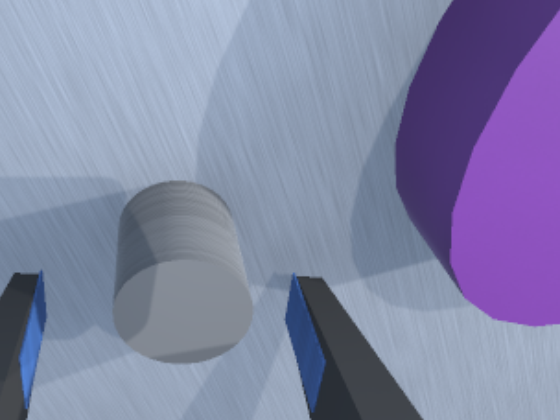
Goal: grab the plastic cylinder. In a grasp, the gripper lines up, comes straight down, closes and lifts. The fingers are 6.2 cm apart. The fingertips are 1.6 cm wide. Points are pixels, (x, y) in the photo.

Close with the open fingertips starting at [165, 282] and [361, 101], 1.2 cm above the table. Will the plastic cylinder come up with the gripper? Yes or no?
No
